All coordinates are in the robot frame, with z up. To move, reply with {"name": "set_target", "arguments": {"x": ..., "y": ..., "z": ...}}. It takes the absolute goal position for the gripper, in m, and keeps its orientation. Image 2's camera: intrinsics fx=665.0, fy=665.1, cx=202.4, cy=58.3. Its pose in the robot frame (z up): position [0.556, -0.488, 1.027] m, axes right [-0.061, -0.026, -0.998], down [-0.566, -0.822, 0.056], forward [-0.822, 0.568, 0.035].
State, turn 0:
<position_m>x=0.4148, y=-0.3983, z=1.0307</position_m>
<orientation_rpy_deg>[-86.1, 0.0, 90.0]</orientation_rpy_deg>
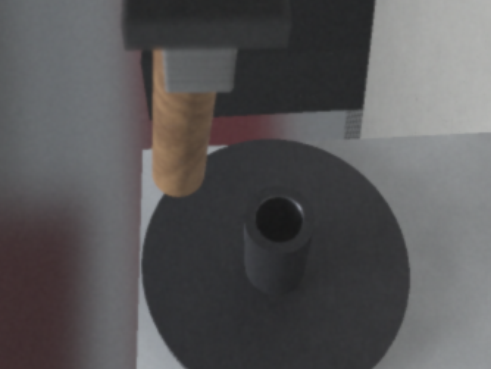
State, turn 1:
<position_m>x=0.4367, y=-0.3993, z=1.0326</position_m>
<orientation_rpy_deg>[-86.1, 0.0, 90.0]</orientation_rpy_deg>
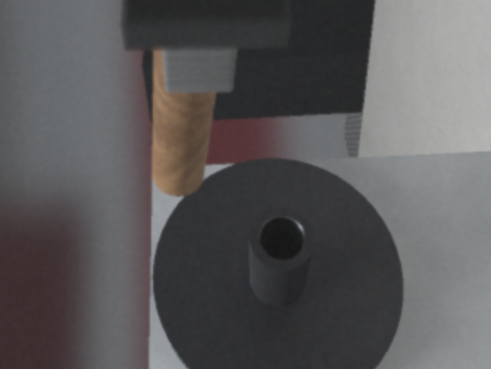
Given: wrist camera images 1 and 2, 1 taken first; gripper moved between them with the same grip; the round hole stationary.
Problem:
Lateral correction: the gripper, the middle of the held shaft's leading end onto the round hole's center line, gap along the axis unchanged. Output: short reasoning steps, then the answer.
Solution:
Now at x=0.4367, y=-0.3993, z=1.0326
Move by x=0.0000, y=-0.0013, z=-0.0328
x: 0.4367 + 0.0000 = 0.4367
y: -0.3993 - 0.0013 = -0.4006
z: 1.0326 - 0.0328 = 0.9998
So: {"name": "set_target", "arguments": {"x": 0.4367, "y": -0.4006, "z": 0.9998}}
